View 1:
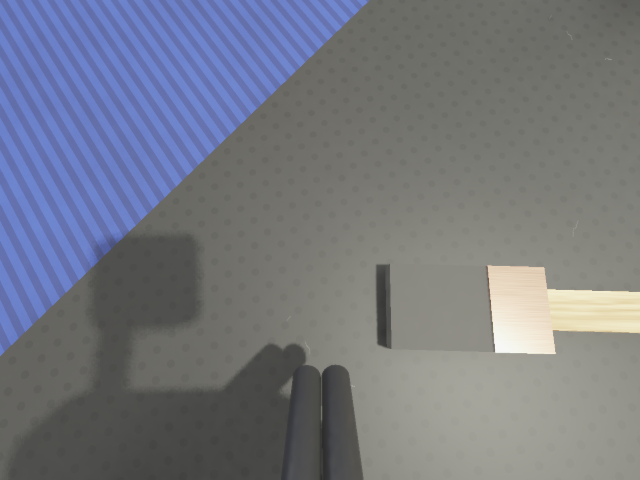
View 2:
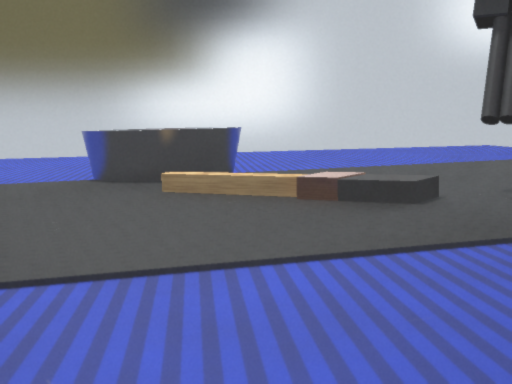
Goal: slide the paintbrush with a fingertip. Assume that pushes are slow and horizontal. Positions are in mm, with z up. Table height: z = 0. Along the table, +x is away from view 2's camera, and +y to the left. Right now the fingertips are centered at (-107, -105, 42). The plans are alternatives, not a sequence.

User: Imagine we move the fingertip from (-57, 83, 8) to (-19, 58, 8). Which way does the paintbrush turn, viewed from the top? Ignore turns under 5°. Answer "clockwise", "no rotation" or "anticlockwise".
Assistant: clockwise

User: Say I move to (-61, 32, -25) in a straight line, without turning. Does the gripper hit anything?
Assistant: Yes.
